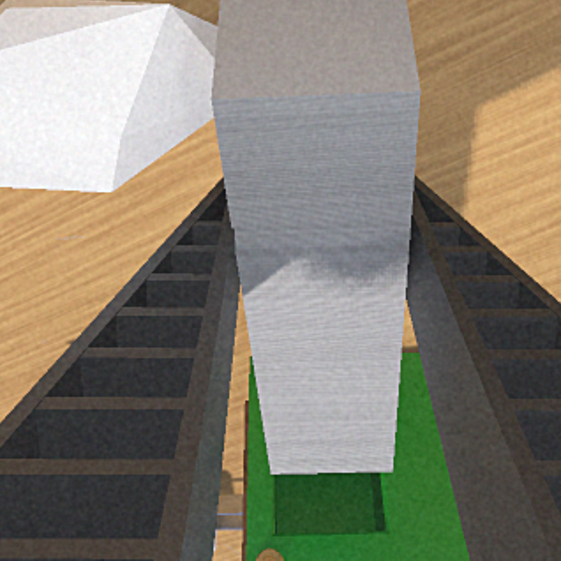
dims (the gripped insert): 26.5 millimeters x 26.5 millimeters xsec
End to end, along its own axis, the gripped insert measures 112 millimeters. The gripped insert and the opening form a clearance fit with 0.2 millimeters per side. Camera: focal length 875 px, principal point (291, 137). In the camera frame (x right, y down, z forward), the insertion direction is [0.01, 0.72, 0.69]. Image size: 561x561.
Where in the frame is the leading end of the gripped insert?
(329, 415)

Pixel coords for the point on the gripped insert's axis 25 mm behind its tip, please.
(327, 359)

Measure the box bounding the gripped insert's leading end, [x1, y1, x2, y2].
[270, 362, 392, 474]

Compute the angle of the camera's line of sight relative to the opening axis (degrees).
24.9

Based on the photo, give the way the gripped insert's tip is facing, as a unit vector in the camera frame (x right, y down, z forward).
[0.05, 0.70, 0.71]

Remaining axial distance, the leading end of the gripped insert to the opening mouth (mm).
30.7 mm

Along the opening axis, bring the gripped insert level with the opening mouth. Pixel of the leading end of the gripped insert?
(326, 476)

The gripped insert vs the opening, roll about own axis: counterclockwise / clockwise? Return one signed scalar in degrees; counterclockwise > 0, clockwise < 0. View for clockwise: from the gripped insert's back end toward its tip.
-1.1

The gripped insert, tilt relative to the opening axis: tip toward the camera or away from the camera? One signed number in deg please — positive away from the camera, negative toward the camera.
1.7

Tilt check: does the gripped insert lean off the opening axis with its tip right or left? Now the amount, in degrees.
2.4° right

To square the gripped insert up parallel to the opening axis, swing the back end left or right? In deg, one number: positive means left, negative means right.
-2.4
